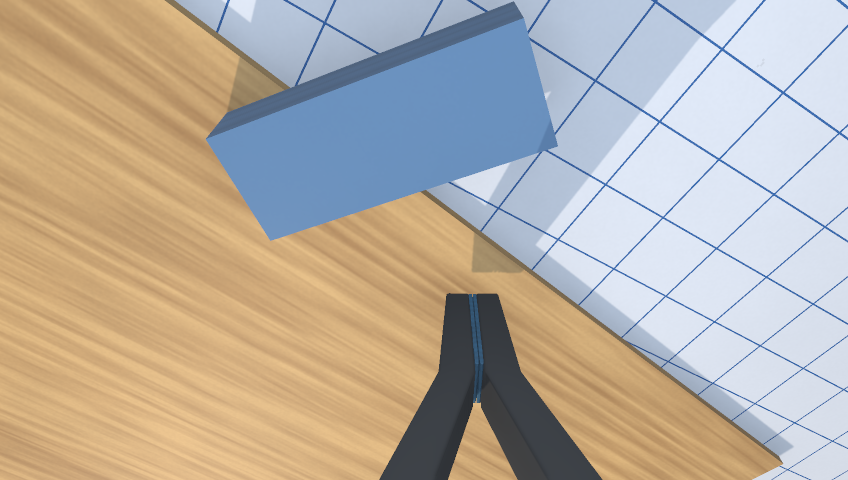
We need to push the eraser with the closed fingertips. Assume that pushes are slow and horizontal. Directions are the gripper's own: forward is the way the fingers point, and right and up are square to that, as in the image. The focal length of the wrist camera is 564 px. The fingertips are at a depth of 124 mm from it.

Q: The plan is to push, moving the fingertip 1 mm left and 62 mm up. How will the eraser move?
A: It slides, and turns counterclockwise by about 45° (seen from above).
